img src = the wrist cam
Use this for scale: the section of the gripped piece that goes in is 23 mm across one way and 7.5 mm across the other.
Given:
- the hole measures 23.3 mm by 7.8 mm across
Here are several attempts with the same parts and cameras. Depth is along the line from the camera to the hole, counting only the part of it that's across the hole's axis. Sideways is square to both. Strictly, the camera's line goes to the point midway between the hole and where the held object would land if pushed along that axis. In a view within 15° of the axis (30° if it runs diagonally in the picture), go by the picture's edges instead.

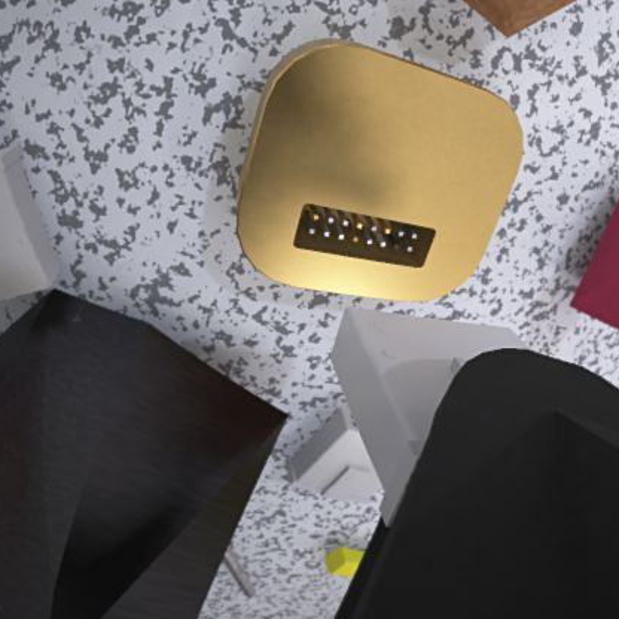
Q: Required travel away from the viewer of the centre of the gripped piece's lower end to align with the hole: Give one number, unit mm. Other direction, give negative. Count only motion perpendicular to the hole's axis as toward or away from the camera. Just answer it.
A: -2.0

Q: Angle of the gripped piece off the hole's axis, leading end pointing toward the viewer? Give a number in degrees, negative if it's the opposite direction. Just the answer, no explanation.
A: -4

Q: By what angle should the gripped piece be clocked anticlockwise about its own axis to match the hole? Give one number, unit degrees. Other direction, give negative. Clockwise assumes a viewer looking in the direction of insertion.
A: 2

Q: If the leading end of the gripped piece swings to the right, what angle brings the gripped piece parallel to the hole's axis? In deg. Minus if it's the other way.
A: 3

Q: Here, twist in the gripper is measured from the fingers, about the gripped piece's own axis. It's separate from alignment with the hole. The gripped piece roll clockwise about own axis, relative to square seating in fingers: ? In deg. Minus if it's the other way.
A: 2

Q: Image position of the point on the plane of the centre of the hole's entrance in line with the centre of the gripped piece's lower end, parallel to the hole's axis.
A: [372, 247]

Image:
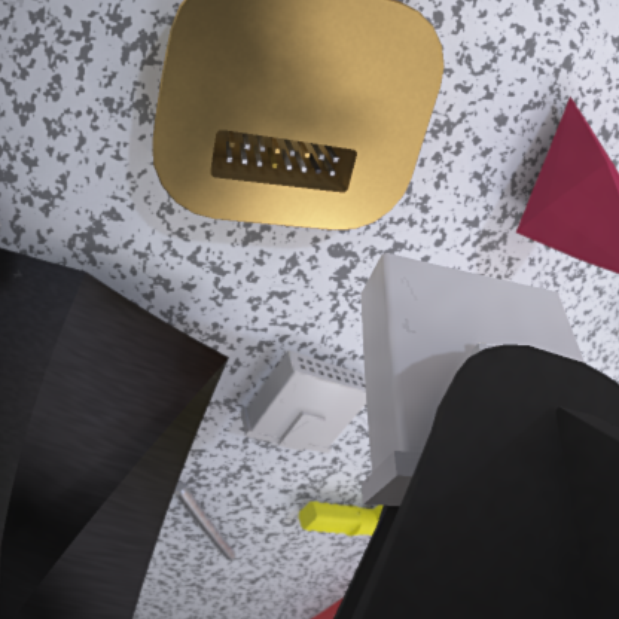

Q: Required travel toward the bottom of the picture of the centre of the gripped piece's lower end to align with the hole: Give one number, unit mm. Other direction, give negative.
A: -6.3

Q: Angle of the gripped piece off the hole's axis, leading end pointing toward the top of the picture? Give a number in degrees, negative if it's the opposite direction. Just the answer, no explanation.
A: 11

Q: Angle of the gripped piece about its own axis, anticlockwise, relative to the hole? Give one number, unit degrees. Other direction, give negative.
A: -4

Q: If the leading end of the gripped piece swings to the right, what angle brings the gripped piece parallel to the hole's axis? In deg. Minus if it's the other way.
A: -17

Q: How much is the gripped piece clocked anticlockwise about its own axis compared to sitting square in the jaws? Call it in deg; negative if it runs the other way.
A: -1

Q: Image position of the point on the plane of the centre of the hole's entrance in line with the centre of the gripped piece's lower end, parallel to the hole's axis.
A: [374, 179]

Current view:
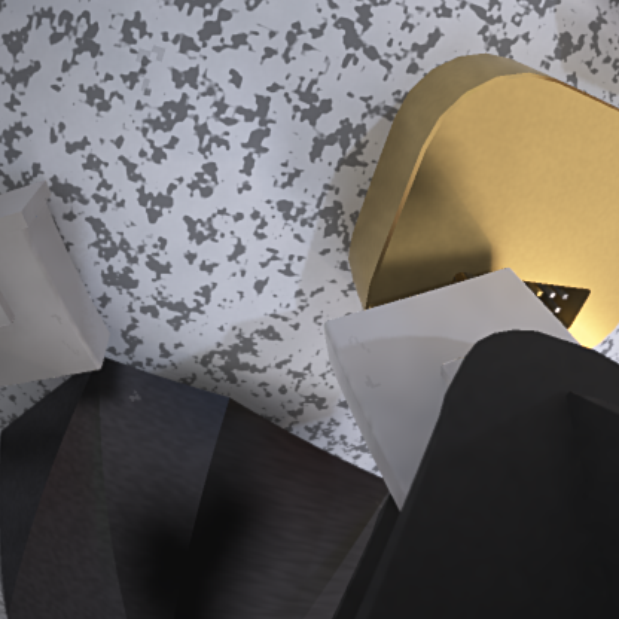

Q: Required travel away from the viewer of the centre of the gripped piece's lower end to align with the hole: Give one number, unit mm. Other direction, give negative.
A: 11.0

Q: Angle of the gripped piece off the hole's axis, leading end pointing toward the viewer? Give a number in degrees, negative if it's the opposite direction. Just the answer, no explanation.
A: 8

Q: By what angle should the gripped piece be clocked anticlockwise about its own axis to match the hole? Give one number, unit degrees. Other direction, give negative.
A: -22

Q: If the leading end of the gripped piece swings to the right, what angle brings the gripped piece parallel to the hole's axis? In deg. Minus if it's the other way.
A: 4

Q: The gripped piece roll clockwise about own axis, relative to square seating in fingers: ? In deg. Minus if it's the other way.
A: -22

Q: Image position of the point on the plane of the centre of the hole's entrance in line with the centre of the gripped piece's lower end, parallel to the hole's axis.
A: [414, 299]

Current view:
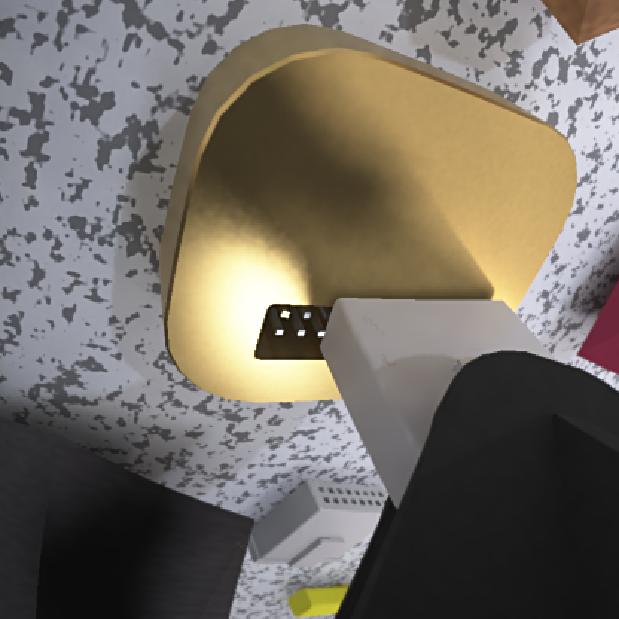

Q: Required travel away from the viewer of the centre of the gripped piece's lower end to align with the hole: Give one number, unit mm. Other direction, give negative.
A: -3.1

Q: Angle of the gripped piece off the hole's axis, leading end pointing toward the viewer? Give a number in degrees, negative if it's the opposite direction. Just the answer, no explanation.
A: -1

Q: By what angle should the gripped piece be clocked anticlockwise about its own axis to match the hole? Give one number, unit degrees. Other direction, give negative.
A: -3

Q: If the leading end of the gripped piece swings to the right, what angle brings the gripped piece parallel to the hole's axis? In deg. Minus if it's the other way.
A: -1

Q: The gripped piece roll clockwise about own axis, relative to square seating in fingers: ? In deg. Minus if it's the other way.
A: 0

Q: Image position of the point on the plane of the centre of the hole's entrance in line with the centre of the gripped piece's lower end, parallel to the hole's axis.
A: [416, 320]

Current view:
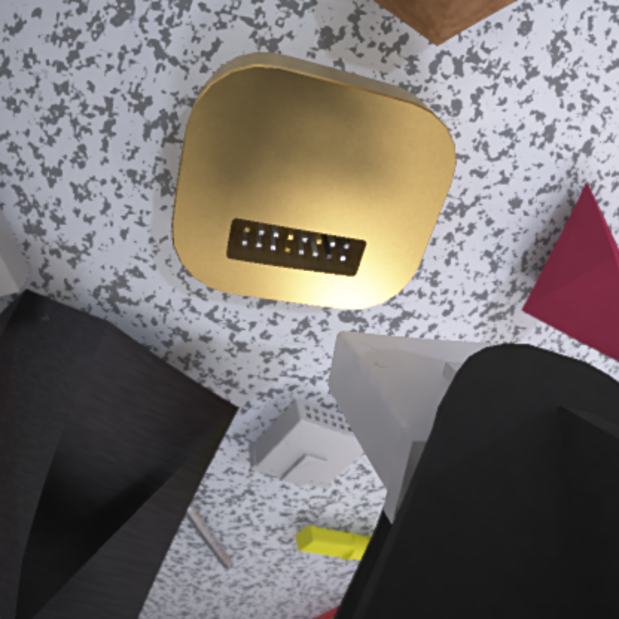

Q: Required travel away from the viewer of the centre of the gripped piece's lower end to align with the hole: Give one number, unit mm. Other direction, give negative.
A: -2.4

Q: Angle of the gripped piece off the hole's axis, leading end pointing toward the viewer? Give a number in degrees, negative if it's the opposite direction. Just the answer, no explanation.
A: -17

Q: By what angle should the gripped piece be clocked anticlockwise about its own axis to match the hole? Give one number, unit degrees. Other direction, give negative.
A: 1

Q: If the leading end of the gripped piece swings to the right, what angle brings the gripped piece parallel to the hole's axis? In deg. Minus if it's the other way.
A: 10

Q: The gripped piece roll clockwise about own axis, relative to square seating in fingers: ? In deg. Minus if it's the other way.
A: 0

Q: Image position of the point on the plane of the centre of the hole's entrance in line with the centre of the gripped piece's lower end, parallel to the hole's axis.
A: [369, 242]

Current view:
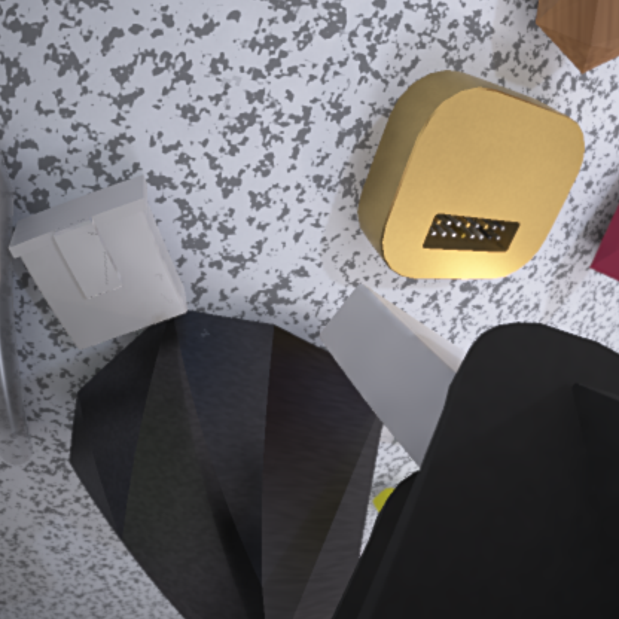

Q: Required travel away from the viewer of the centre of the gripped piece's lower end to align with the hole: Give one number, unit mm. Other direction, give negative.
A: 27.6

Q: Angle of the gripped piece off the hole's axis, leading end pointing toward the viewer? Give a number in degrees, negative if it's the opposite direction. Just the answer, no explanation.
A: -7

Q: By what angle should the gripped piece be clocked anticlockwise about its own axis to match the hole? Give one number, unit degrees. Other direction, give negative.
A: 29

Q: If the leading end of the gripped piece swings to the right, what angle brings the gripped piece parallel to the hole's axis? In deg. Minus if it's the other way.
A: 8

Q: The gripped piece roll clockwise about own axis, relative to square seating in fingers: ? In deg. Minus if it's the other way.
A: 29

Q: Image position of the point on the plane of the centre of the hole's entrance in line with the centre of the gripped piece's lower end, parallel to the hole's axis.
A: [320, 220]

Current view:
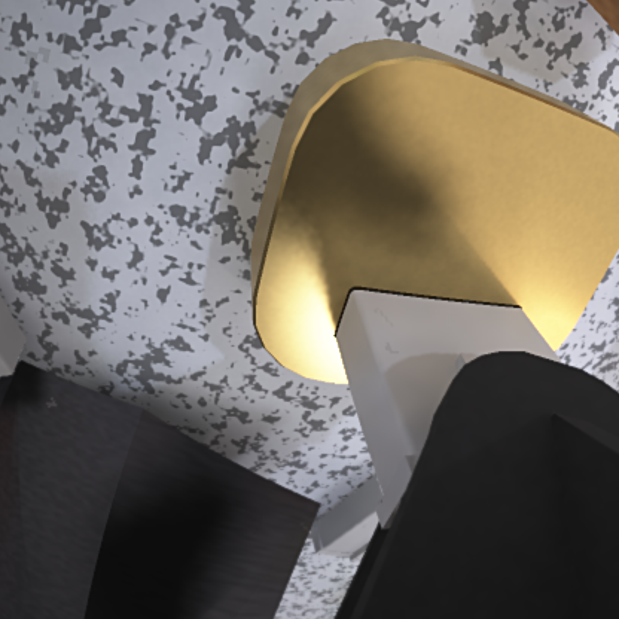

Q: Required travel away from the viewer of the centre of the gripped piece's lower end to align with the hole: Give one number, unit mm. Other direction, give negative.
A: 0.0

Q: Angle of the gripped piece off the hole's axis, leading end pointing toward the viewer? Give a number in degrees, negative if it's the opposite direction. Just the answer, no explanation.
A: 0

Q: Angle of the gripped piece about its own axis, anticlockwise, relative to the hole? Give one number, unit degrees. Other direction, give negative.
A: 0

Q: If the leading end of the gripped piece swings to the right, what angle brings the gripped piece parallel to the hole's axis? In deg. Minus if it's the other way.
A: 0

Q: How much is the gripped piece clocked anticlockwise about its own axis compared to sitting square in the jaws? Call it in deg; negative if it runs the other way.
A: 0

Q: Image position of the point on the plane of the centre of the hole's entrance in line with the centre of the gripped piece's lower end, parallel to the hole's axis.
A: [433, 323]
